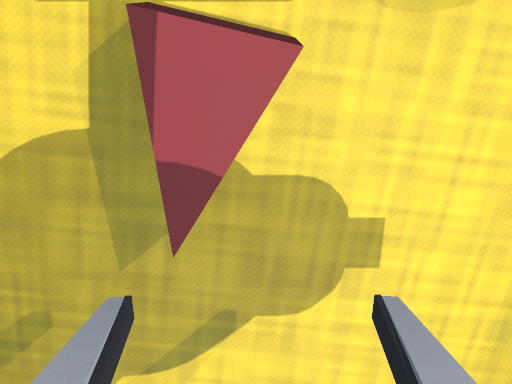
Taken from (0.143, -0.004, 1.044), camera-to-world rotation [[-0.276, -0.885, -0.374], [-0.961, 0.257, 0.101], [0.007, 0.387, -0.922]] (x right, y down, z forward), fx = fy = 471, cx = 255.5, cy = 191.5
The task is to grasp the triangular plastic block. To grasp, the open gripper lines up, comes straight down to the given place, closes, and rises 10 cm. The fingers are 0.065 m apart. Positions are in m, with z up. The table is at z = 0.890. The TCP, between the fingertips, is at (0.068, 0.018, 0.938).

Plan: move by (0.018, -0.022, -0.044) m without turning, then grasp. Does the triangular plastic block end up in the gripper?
No.

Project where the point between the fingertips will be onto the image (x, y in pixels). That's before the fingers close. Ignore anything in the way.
(299, 169)

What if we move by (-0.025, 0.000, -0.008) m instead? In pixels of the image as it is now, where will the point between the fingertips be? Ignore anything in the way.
(275, 354)

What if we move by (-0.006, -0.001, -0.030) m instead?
(262, 265)

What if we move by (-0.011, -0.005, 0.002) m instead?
(279, 338)
